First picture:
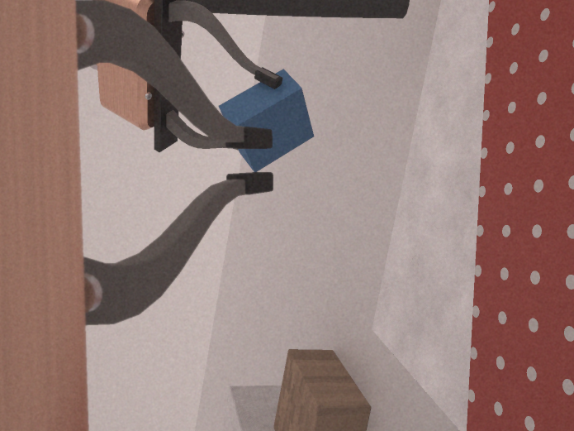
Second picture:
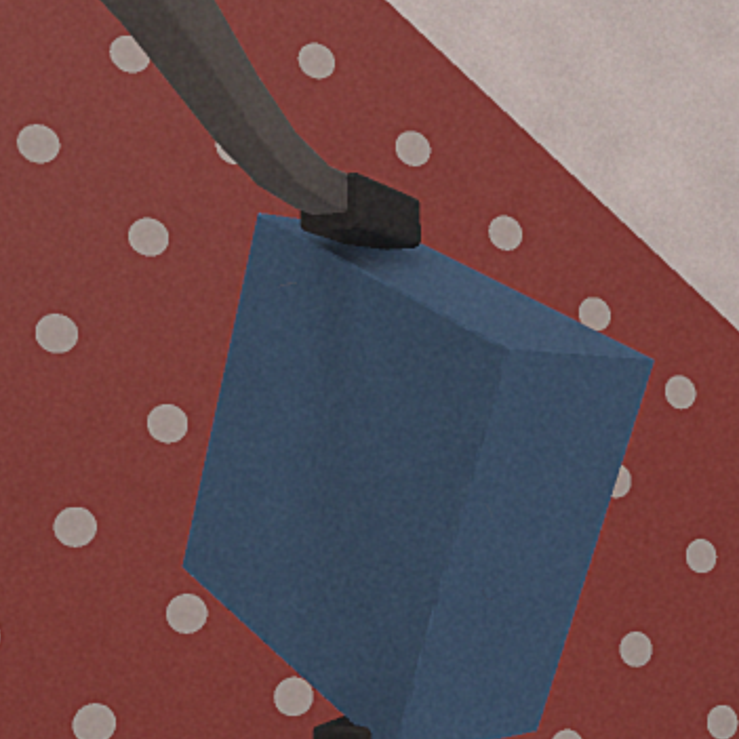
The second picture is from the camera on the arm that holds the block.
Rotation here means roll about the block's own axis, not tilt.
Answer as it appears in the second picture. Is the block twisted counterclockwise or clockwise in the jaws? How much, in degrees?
24 degrees clockwise
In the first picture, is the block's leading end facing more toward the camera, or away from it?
Toward
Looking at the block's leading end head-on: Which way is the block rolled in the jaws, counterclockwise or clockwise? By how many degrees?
24 degrees counterclockwise
